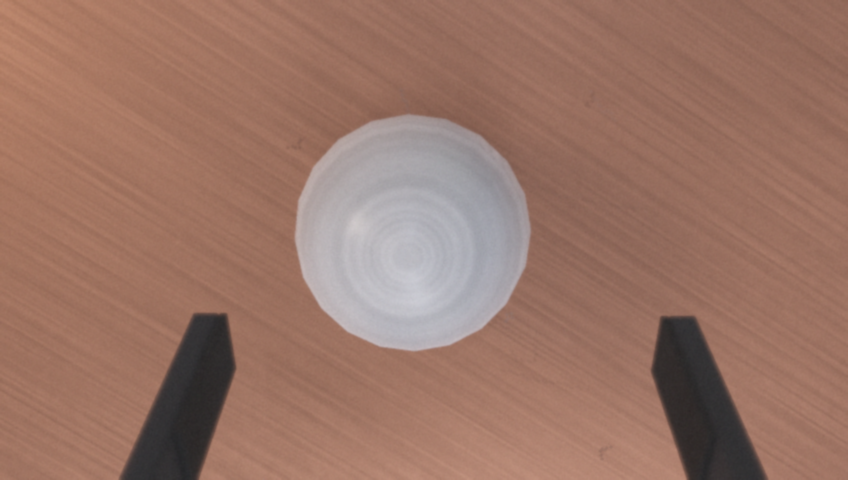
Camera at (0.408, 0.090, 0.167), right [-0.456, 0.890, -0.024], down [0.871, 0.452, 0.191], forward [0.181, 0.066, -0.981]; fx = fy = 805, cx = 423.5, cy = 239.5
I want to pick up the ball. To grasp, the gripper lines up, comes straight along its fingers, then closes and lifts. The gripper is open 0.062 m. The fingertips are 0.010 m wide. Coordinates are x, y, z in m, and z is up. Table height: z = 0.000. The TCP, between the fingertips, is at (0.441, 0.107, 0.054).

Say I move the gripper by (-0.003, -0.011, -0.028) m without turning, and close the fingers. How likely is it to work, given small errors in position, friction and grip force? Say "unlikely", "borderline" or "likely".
borderline

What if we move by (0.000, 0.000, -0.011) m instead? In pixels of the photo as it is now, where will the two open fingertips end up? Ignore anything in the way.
(249, 319) and (637, 321)

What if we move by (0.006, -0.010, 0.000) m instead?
(154, 345) and (574, 348)

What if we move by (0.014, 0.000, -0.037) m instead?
(251, 342) and (569, 344)

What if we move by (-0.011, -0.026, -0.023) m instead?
(156, 177) and (520, 178)

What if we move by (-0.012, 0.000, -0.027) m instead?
(298, 237) and (650, 239)

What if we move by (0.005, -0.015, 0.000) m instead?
(128, 325) and (550, 328)
